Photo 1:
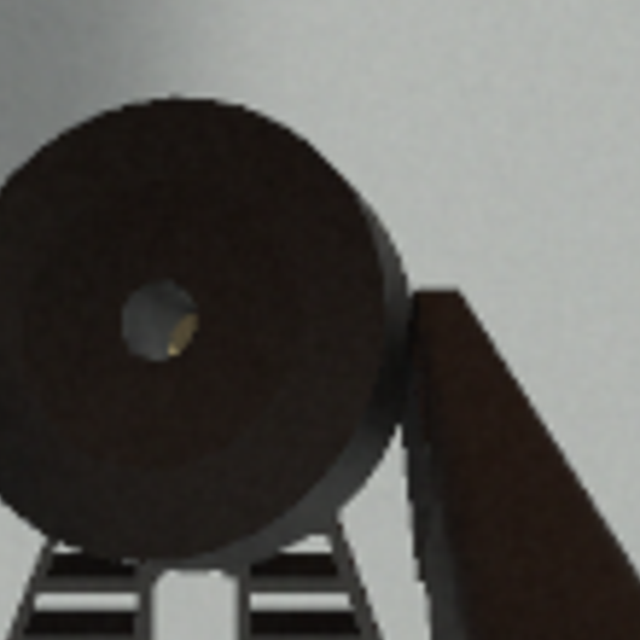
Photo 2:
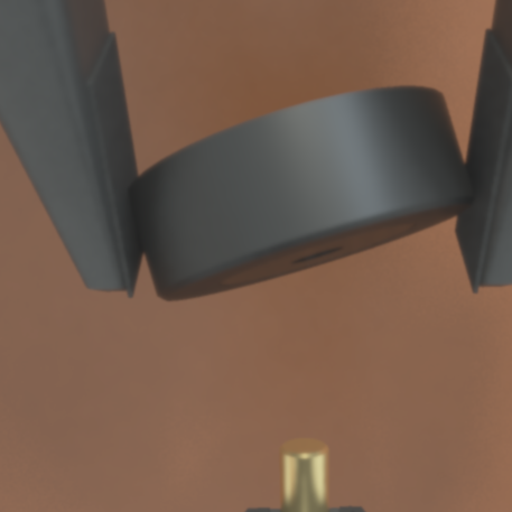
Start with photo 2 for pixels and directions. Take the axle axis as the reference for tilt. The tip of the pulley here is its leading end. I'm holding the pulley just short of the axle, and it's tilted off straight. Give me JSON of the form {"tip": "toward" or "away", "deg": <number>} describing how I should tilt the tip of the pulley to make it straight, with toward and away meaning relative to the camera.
{"tip": "away", "deg": 11.9}

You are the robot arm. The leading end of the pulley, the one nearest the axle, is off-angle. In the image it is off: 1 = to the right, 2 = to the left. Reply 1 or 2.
1

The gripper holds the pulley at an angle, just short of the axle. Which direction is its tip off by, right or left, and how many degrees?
Right, 16.4 degrees

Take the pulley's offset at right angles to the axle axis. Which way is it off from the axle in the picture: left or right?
Right

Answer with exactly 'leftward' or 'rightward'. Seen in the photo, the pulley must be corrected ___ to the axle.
leftward

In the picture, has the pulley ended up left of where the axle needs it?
No
